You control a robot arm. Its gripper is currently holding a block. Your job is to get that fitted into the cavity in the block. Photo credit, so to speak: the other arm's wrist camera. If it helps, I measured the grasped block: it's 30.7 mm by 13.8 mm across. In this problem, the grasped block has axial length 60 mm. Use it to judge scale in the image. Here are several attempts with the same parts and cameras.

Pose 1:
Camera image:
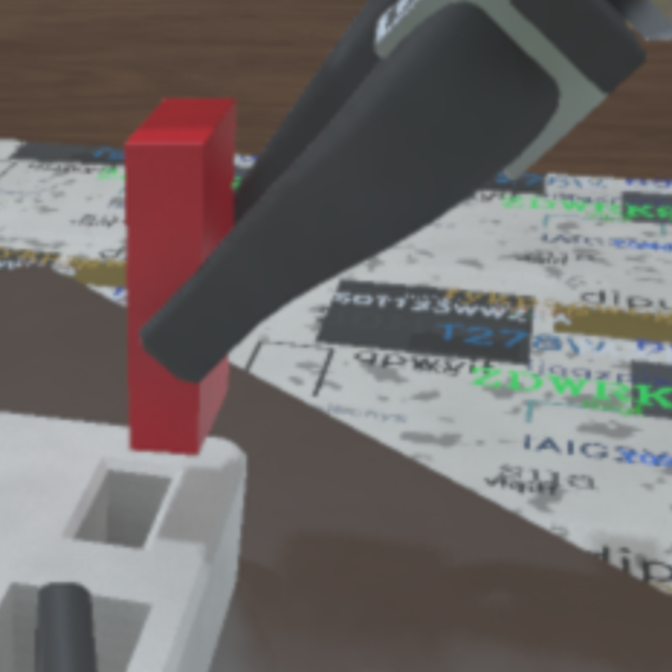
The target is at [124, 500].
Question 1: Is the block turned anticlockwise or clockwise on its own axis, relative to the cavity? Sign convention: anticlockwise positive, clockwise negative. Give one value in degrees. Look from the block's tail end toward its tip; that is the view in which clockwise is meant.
-1
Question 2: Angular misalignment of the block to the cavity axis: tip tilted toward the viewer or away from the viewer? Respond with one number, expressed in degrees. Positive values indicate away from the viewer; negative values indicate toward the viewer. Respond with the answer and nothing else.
-1
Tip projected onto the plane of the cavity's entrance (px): [175, 502]
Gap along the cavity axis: 19.9 mm

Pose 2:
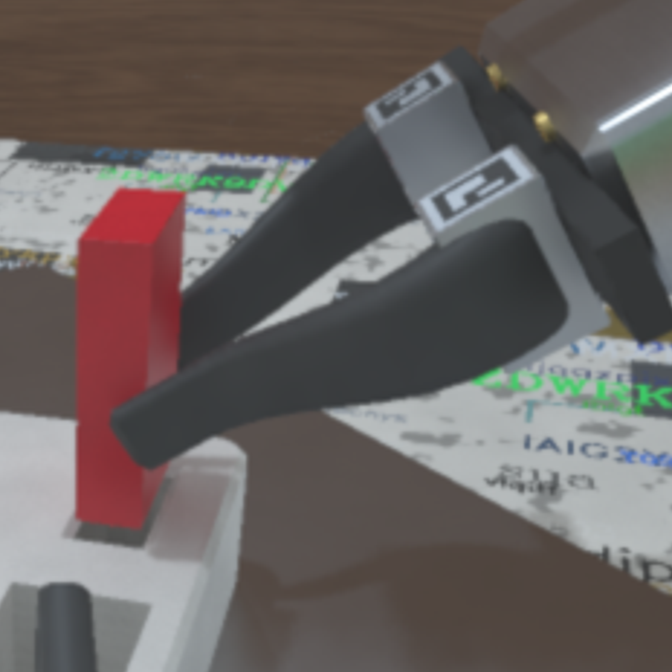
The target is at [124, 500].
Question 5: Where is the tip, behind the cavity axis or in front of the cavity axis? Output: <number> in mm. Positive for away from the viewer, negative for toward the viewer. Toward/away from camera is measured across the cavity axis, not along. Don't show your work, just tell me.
0.0
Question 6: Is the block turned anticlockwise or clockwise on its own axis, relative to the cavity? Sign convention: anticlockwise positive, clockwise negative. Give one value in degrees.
0
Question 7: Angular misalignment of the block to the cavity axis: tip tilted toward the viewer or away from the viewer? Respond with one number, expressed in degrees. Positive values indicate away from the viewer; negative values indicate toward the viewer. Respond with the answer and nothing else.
0
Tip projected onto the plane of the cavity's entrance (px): [124, 500]
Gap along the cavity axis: 3.0 mm

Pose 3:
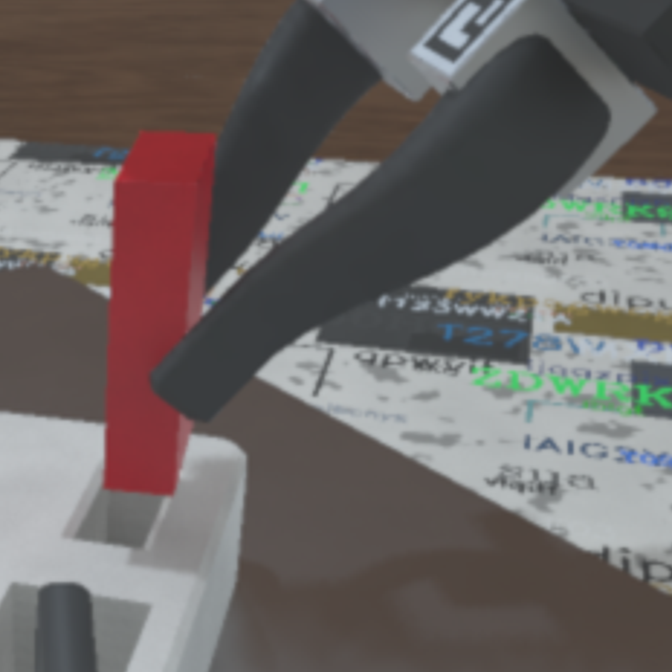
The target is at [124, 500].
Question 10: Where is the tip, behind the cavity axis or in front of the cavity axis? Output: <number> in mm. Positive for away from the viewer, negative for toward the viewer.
-9.6
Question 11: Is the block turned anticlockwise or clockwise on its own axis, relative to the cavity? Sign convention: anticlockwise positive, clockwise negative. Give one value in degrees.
+4
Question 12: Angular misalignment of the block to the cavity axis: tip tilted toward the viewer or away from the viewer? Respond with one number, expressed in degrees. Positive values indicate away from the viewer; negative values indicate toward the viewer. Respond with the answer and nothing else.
0
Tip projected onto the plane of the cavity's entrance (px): [146, 524]
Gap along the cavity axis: 16.4 mm

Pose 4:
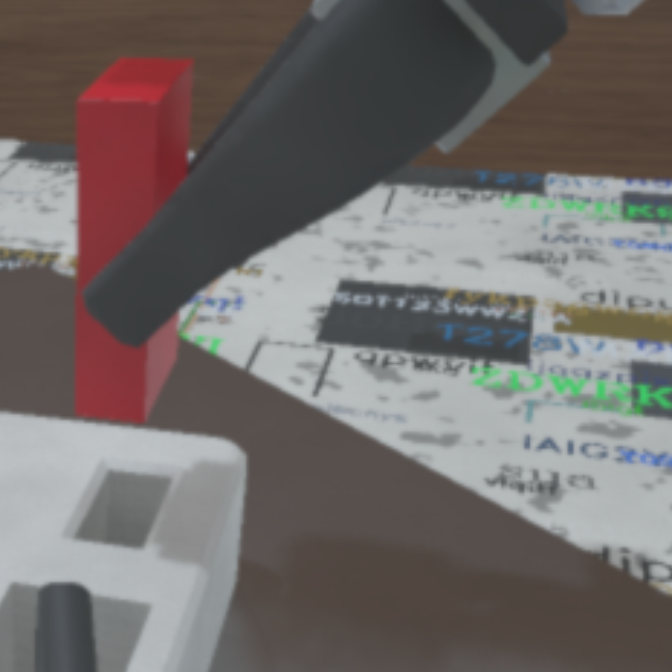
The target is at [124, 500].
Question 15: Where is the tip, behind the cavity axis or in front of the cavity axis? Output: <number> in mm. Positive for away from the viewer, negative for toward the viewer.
-0.3
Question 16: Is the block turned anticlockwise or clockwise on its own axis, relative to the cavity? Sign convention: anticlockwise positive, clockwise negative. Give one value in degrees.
0
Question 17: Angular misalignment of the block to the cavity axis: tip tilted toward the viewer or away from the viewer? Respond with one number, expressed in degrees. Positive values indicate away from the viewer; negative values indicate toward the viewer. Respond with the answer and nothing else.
0
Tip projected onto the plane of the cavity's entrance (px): [124, 501]
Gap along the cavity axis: 27.3 mm

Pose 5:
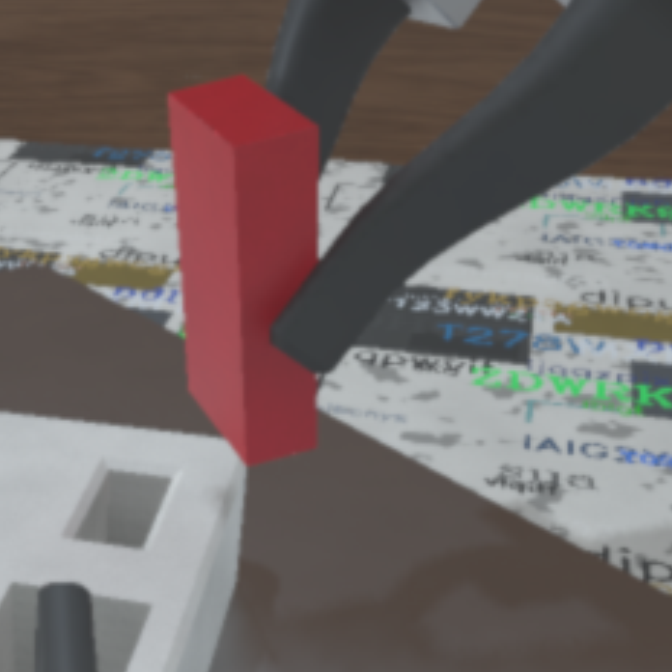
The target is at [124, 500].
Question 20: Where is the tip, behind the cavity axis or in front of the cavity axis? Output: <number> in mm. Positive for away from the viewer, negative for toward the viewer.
-11.9
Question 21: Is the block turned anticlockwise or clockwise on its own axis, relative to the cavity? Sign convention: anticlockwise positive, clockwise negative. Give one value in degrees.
+31
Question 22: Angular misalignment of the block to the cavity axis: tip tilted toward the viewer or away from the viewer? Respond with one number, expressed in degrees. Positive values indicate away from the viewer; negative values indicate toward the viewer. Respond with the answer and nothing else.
+5
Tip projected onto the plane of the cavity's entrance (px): [238, 535]
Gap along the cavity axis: 27.0 mm

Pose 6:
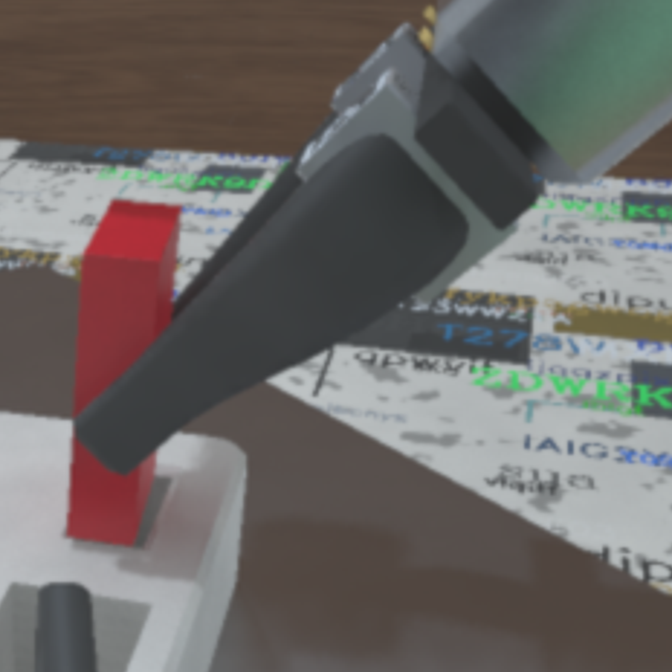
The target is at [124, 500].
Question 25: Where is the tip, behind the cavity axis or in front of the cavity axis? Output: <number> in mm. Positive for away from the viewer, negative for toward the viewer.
-5.4
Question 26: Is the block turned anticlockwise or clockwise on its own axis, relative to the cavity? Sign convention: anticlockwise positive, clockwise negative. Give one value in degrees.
+4
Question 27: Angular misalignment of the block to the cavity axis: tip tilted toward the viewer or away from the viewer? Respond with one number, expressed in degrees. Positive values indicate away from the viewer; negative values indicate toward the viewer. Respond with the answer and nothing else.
0
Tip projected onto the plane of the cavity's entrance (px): [112, 513]
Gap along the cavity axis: 2.4 mm
